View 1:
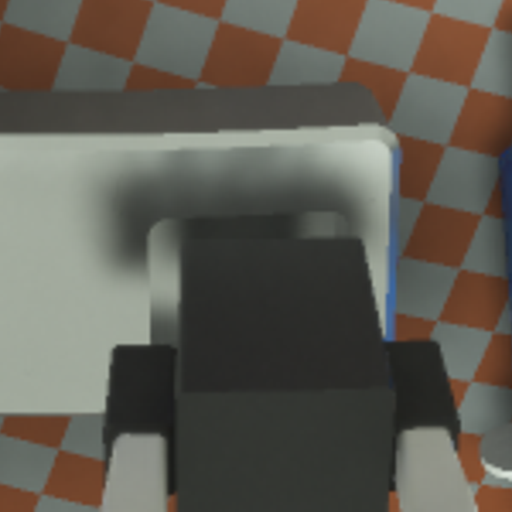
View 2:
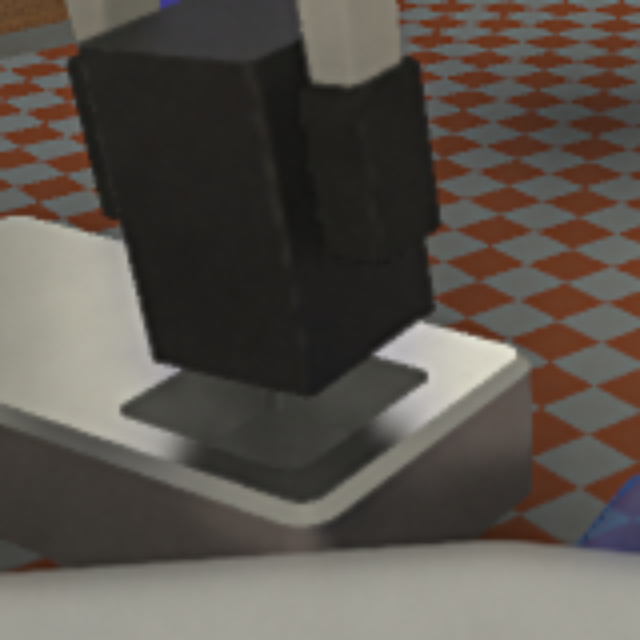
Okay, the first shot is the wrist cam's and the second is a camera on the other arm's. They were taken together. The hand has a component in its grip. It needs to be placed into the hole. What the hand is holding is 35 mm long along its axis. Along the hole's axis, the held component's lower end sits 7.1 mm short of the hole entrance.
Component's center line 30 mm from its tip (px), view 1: (281, 447)
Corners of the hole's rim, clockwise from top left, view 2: (108, 412), (261, 323), (438, 373), (294, 474)
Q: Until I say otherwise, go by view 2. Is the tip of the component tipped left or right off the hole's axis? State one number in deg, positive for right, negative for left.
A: 5
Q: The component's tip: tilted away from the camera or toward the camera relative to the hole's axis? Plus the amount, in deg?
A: Toward, 1°
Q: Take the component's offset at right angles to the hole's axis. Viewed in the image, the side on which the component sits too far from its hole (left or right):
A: Right
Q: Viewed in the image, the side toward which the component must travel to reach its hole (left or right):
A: Left
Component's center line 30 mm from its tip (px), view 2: (245, 67)
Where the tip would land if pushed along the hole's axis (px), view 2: (300, 390)
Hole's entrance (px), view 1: (248, 300)
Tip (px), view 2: (295, 334)
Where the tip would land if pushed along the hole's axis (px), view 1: (264, 288)
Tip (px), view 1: (271, 313)
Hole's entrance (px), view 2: (276, 392)
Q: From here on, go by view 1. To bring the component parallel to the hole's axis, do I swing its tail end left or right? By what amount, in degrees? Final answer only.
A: Right, 5°
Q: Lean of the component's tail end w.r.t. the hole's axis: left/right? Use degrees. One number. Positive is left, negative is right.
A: 5
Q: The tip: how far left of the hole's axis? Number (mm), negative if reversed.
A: -2.4
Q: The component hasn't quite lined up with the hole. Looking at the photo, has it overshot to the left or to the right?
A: It has overshot to the right.
